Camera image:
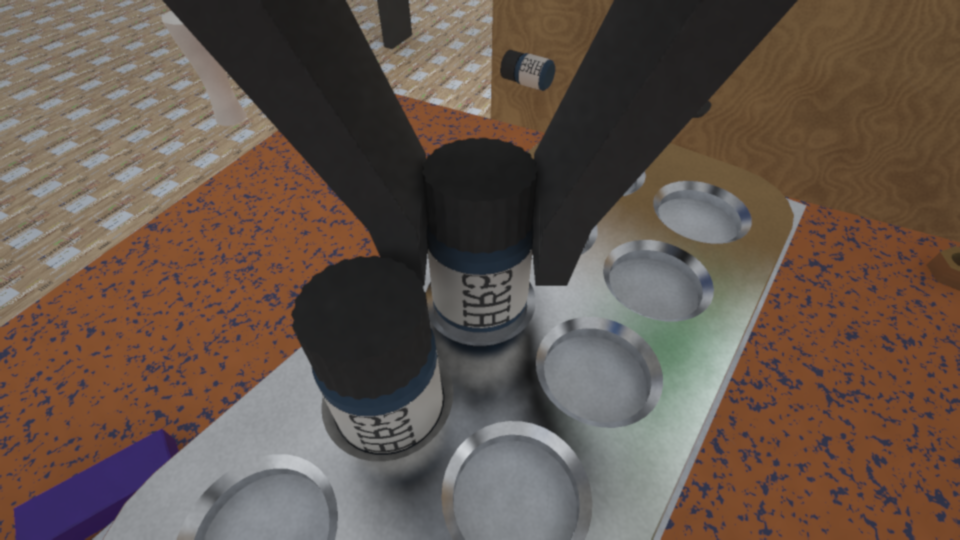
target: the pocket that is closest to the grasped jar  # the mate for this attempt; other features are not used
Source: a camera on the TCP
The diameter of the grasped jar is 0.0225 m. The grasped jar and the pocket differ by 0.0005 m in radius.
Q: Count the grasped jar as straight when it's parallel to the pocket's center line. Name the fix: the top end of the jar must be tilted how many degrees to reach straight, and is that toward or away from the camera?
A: 3.2 degrees toward the camera

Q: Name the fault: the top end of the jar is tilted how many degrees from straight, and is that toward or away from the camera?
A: 3.2 degrees away from the camera

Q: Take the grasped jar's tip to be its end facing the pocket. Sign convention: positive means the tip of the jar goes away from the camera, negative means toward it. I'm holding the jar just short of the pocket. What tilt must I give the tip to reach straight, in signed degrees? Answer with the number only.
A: 3.2

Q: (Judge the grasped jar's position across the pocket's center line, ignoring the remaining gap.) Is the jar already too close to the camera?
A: Yes

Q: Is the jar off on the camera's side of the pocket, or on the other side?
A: the camera's side
